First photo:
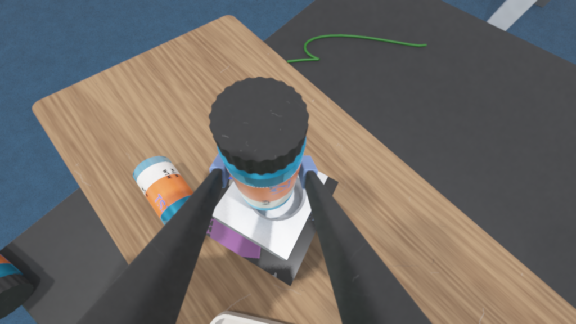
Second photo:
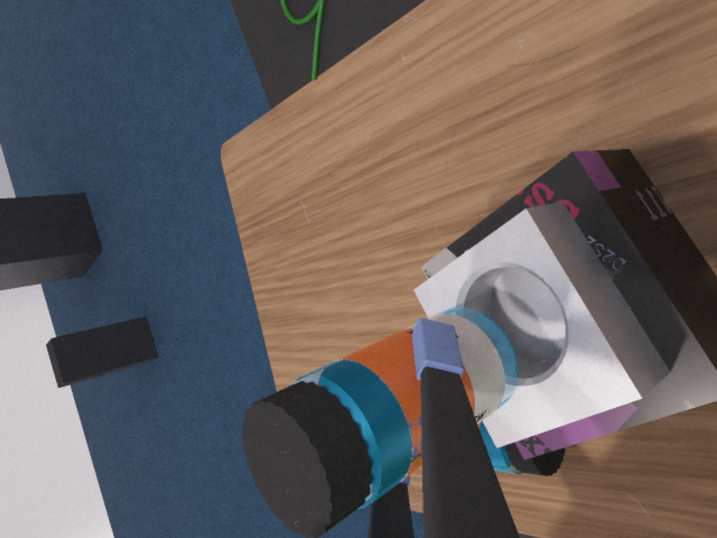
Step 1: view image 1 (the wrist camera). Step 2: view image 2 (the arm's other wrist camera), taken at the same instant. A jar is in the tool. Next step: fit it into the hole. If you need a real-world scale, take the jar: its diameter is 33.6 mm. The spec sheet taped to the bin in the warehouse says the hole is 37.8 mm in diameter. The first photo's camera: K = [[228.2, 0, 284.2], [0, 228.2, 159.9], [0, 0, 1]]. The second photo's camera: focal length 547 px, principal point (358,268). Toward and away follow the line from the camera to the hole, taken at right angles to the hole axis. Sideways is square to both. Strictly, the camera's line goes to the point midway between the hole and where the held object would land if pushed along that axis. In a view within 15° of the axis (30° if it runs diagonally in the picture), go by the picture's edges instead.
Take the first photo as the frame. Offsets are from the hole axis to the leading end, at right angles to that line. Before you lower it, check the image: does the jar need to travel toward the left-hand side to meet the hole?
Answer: No
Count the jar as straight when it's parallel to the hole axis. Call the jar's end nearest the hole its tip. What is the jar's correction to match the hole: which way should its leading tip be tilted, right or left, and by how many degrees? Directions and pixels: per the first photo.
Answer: Left, 3 degrees
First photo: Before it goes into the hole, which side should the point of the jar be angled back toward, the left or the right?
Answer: It should be angled back toward the left.
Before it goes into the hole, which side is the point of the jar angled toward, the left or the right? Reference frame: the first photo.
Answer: It's angled toward the right.
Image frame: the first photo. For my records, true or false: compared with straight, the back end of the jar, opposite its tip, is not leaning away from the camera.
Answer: True
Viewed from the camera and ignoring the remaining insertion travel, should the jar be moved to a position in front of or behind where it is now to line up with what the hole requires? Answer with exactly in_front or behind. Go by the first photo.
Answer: behind
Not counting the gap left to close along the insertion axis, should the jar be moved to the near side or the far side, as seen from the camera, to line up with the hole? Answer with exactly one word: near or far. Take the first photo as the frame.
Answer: far
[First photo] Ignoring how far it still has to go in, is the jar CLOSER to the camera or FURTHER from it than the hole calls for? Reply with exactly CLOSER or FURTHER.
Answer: CLOSER
